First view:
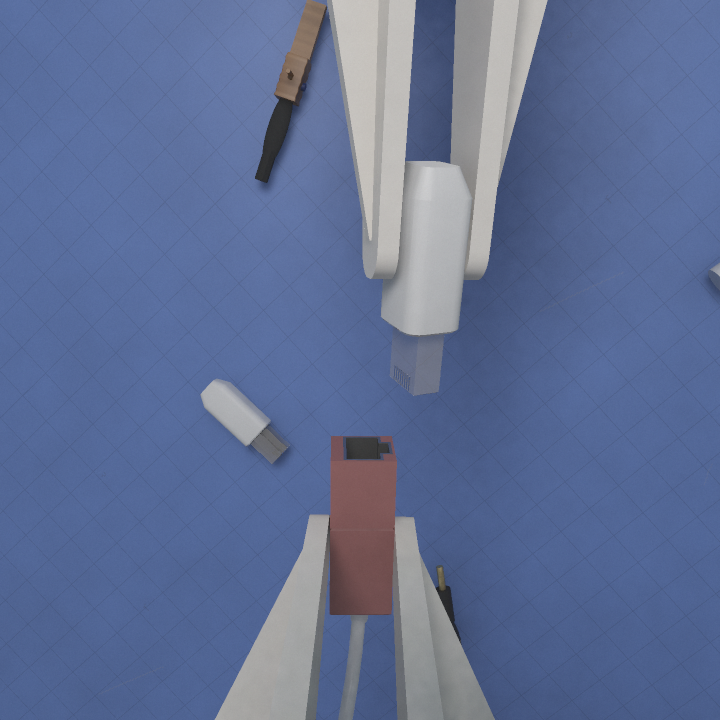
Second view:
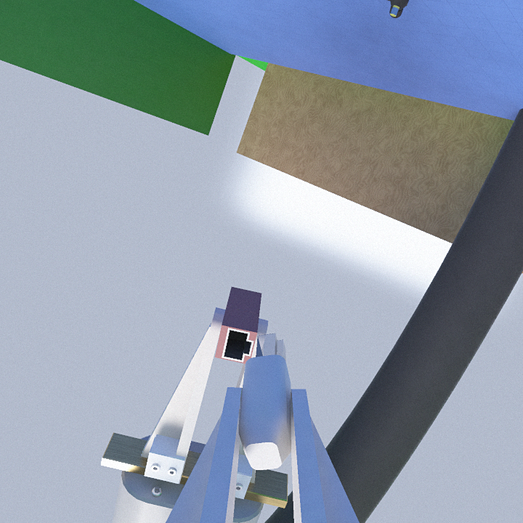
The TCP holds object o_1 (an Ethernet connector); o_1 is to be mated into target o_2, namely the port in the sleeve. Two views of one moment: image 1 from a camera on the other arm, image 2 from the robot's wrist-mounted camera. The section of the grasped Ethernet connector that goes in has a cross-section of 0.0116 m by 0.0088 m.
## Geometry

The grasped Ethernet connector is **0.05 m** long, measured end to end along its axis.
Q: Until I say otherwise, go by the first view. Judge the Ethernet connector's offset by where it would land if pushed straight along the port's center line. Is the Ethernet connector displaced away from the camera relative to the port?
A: Yes
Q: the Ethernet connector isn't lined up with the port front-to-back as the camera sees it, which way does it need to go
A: forward, toward the camera
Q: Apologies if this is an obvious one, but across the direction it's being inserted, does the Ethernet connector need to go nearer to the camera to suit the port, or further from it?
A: nearer
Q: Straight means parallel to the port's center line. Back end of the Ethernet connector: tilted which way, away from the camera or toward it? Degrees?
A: Toward the camera, 7°
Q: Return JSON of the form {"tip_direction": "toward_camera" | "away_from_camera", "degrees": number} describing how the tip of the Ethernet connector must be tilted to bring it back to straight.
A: {"tip_direction": "toward_camera", "degrees": 7}
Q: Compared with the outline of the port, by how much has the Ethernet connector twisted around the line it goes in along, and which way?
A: Anticlockwise, 23°.
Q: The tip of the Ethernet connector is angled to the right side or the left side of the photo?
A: It is angled to the left side.
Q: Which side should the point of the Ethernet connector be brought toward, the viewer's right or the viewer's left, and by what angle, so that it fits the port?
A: The viewer's right, 2°
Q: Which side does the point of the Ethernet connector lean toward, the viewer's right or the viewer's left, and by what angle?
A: The viewer's left, 2°
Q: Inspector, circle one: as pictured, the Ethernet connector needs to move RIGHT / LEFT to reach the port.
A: Left
